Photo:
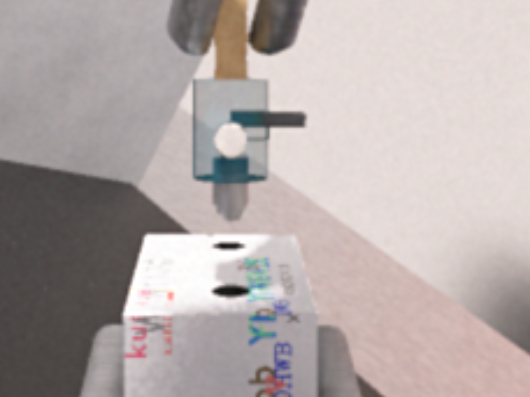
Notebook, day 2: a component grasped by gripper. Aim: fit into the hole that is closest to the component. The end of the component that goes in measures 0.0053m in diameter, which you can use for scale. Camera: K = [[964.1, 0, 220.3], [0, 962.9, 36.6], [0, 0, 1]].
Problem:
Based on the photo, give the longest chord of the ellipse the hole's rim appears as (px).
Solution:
40
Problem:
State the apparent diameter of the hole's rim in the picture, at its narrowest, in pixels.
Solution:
13
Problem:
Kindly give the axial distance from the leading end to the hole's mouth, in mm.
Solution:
10.7
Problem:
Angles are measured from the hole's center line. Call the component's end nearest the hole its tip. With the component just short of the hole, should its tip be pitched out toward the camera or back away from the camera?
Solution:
Back away from the camera
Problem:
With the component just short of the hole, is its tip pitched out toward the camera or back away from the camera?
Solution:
Out toward the camera
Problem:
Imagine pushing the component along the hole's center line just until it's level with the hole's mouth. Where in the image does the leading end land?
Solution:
[230, 290]
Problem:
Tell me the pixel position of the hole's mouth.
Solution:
[230, 291]
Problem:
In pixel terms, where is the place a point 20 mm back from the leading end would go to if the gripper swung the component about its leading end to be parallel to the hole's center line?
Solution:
[230, 84]
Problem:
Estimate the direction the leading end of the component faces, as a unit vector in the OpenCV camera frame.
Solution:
[0.00, 1.00, -0.01]
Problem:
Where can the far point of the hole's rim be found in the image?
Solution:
[230, 284]
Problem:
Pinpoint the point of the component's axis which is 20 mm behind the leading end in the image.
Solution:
[230, 84]
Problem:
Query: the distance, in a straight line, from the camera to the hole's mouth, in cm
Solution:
14.8 cm
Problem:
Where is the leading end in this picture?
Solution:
[230, 219]
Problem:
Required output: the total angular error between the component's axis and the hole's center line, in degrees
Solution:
4
